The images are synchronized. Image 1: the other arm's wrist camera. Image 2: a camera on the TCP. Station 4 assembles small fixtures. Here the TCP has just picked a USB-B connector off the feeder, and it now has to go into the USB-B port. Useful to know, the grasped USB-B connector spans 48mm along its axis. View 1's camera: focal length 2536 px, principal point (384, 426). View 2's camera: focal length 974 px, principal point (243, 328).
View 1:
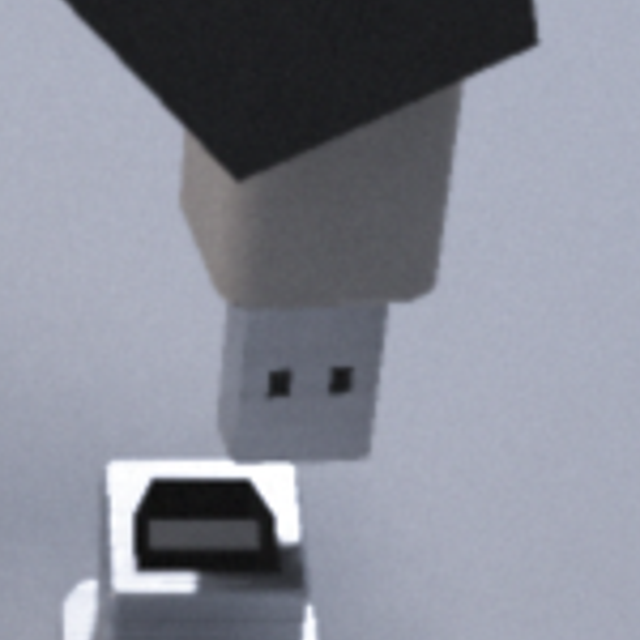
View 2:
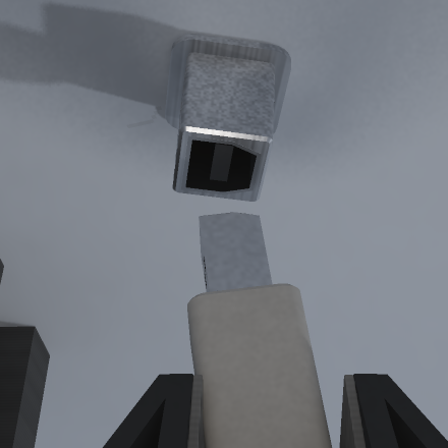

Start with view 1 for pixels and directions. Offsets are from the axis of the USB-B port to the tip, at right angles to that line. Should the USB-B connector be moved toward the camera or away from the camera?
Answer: toward the camera
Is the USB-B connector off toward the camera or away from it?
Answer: away
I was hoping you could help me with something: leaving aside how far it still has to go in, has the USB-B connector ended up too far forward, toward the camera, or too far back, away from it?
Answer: back
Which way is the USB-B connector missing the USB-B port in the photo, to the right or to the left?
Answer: It's missing it to the right.
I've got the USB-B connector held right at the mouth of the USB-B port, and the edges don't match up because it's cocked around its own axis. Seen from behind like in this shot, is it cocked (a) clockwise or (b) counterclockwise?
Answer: b
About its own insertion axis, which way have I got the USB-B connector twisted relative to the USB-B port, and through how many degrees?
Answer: Counterclockwise, through 8 degrees.
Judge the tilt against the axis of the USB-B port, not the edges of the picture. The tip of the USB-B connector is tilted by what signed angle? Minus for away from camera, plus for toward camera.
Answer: +11°
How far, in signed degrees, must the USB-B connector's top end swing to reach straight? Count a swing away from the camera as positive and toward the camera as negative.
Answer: -11°
